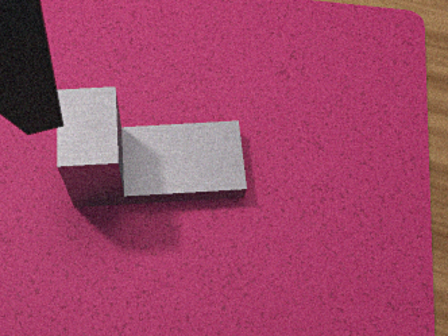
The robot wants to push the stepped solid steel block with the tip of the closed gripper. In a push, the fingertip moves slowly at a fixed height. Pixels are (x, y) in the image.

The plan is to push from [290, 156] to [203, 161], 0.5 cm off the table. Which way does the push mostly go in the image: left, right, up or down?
left

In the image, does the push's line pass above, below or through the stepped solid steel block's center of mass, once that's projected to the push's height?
Through it

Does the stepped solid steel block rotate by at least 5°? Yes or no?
No
